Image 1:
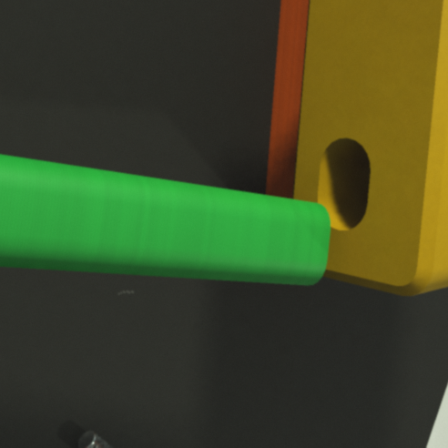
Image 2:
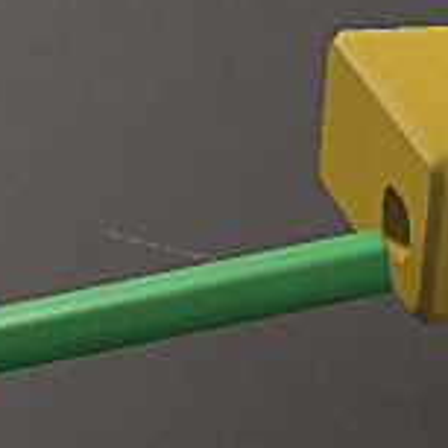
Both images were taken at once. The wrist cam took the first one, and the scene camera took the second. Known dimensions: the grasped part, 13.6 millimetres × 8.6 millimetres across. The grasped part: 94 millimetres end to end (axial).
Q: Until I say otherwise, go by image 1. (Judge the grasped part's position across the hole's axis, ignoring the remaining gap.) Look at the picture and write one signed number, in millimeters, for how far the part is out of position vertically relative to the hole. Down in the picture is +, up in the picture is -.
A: +9 mm
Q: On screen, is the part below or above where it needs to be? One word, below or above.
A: below
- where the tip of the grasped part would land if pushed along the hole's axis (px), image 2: (412, 258)
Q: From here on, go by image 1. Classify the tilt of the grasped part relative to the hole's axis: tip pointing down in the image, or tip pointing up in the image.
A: down
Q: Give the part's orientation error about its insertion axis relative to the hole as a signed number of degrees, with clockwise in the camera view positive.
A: -6°
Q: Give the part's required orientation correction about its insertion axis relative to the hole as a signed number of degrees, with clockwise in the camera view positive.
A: 6°
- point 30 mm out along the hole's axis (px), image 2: (217, 233)
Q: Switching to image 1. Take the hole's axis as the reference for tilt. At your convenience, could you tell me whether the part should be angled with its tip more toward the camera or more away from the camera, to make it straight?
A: Away
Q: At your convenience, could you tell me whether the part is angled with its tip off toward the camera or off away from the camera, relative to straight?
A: Toward
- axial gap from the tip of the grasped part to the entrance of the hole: 4 mm
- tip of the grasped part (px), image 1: (313, 244)
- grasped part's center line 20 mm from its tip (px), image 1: (209, 232)
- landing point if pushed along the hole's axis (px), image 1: (329, 241)
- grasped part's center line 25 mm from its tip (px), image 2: (233, 291)
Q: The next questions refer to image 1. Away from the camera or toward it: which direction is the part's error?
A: Away from the camera.
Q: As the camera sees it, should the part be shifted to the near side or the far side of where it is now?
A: the near side
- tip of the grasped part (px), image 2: (386, 260)
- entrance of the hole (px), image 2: (395, 223)
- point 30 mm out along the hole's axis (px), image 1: (211, 188)
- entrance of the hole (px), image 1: (343, 184)
